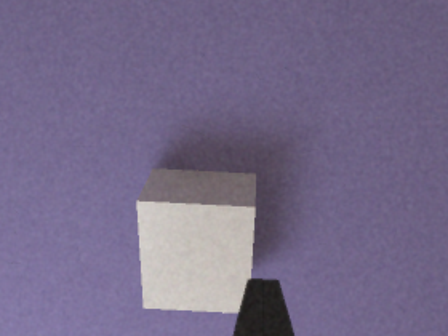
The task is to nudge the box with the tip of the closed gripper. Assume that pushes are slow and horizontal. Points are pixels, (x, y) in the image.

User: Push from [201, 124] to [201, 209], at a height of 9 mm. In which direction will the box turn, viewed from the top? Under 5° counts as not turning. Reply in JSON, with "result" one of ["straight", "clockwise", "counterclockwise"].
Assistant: {"result": "straight"}

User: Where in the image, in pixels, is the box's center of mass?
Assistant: [200, 240]

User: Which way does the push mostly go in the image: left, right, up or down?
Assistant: down
